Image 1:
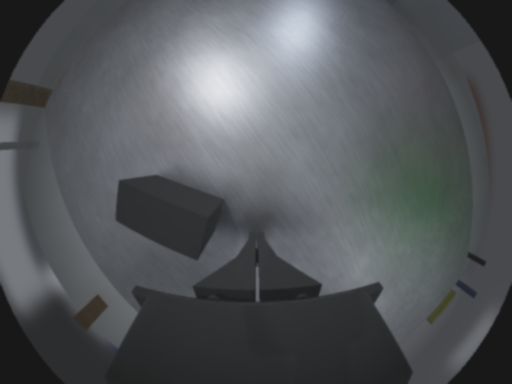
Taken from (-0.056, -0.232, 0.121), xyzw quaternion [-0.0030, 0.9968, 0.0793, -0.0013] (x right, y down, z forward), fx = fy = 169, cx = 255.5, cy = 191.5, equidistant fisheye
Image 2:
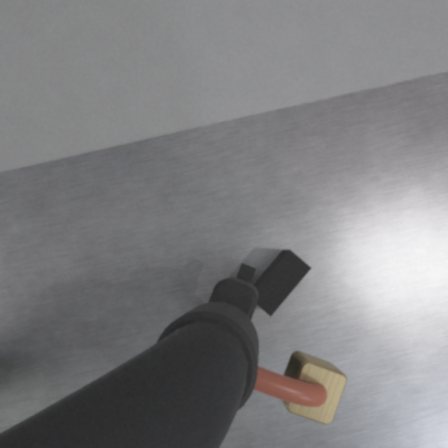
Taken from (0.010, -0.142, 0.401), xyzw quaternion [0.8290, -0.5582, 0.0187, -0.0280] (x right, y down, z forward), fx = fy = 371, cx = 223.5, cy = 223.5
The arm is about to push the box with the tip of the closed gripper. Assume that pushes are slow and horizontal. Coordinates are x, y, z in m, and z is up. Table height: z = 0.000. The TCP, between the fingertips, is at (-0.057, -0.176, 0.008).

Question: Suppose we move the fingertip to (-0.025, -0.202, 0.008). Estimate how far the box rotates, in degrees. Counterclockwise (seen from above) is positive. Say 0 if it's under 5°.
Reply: 14

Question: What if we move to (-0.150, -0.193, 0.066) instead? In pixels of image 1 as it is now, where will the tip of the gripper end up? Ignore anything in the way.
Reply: (419, 243)
